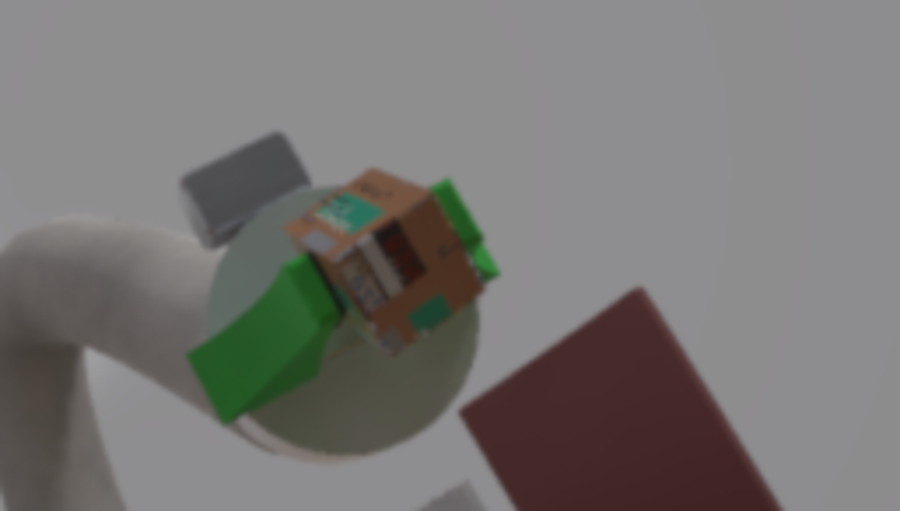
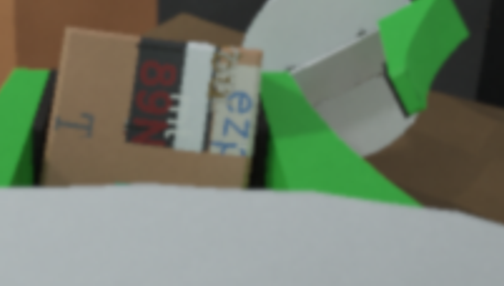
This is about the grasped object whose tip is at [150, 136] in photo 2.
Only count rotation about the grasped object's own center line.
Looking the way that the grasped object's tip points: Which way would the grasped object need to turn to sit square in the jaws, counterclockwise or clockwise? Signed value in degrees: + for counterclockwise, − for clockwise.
7
